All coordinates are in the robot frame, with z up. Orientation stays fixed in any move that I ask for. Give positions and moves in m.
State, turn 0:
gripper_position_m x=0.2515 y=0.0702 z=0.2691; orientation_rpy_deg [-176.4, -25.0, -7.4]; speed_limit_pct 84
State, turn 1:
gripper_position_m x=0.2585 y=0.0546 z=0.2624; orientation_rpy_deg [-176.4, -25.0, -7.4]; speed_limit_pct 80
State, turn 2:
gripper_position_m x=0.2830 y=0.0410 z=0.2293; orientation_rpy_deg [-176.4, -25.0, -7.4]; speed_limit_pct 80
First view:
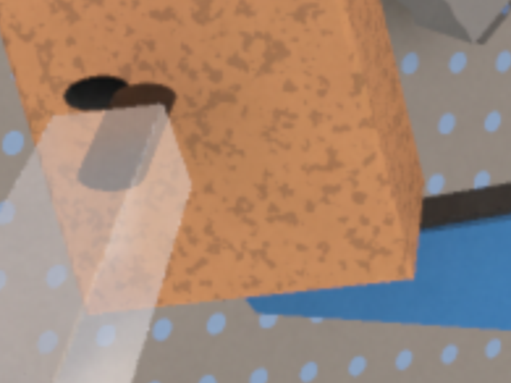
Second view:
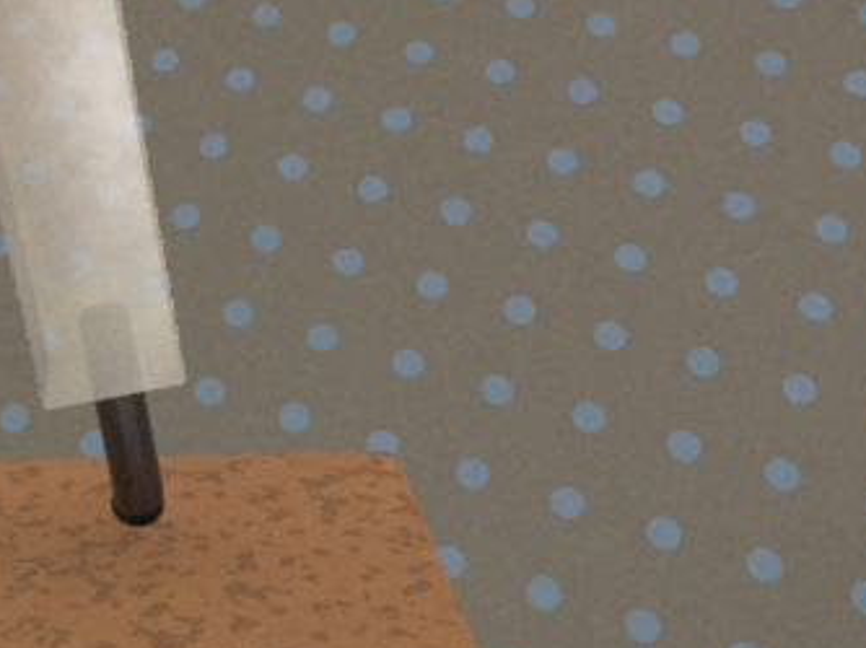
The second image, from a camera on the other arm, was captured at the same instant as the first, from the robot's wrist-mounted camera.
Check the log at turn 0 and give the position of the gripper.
x=0.2515 y=0.0702 z=0.2691
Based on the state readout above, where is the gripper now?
x=0.2830 y=0.0410 z=0.2293
